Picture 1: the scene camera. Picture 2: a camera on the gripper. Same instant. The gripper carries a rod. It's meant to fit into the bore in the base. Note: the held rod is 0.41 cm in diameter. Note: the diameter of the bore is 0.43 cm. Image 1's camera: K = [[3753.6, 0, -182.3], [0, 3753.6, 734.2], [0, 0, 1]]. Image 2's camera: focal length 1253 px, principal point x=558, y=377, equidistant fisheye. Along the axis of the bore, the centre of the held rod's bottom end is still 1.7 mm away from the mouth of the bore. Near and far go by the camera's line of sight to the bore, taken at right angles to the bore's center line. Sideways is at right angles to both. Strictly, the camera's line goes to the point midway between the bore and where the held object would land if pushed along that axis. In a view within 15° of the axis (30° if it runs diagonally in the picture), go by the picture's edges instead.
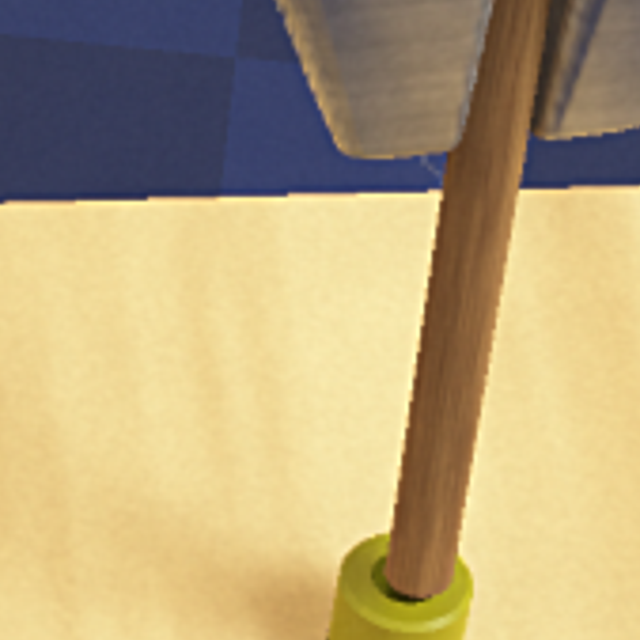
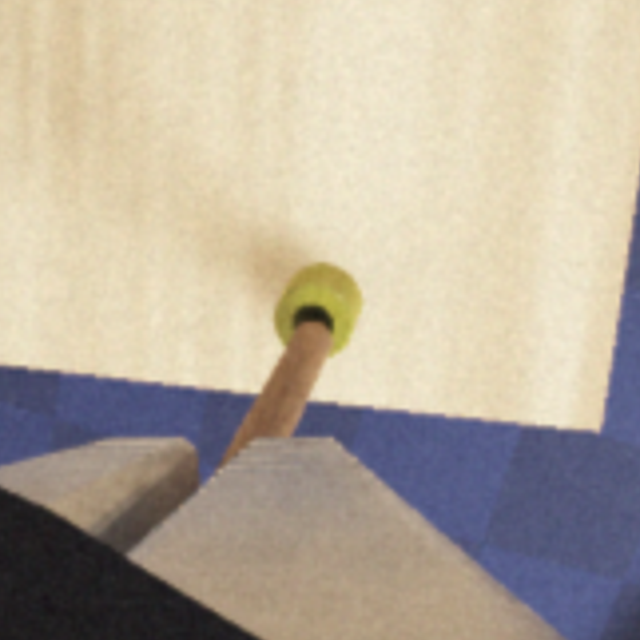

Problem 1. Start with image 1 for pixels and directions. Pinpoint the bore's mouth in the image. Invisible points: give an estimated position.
x=406, y=577

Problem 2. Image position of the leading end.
x=419, y=572

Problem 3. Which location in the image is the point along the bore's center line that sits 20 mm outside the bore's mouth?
x=452, y=339

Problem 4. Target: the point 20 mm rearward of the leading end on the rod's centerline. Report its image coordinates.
x=458, y=324

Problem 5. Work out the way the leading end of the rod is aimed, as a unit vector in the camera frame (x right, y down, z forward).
[0.01, 0.66, 0.75]

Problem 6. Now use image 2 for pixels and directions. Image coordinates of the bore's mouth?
x=312, y=323

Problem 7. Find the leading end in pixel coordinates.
x=312, y=341

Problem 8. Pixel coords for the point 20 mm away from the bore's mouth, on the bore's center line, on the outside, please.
x=273, y=409

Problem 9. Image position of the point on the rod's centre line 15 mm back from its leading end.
x=282, y=400

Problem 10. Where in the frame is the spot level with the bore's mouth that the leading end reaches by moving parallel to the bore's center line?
x=315, y=334

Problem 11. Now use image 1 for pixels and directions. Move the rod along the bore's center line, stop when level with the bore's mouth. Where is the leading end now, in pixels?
x=415, y=591

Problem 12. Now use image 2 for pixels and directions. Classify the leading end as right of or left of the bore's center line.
right

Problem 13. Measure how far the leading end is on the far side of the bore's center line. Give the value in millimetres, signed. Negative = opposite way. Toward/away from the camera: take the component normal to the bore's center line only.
1.0
